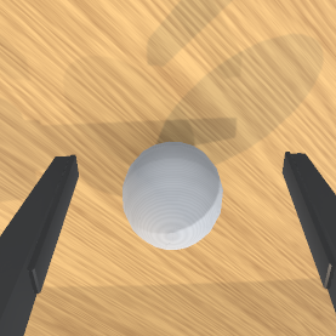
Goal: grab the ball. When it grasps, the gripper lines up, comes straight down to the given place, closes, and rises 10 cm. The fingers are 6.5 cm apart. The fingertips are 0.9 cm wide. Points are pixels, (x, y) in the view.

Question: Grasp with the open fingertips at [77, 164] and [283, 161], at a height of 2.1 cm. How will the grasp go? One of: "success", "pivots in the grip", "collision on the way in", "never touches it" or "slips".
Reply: slips
